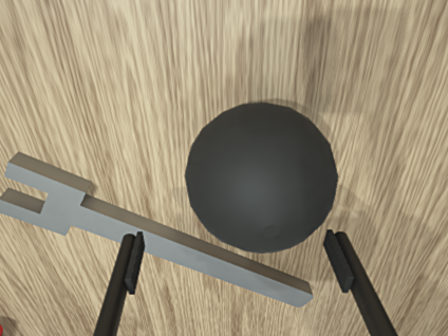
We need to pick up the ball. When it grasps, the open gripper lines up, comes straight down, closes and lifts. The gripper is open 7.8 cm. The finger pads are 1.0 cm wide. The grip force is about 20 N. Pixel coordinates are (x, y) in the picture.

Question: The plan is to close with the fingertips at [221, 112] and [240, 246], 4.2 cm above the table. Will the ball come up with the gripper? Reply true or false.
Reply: true
